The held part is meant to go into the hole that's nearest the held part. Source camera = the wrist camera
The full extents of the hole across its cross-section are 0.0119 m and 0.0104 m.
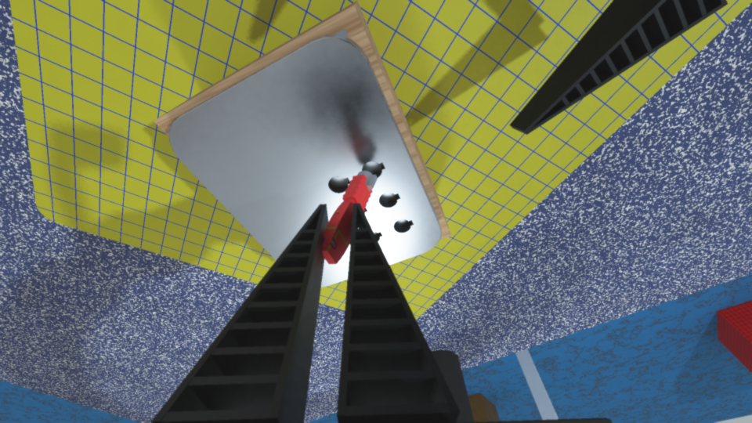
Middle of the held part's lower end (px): (366, 177)
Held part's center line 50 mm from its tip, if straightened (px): (366, 245)

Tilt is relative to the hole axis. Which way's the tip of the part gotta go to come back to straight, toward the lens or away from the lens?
Away

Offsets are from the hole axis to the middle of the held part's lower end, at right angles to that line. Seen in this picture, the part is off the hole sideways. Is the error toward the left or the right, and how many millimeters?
Toward the left, 3.1 mm

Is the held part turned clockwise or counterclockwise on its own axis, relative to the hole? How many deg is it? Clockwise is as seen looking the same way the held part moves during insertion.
Clockwise, 5°

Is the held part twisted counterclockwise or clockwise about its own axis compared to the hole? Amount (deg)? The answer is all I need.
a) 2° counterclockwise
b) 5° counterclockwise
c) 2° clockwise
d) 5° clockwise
d
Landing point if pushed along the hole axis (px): (366, 169)
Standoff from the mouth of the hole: 7.9 mm
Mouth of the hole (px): (372, 170)
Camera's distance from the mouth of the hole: 16.0 cm

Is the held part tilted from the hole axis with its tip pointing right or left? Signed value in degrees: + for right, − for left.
17
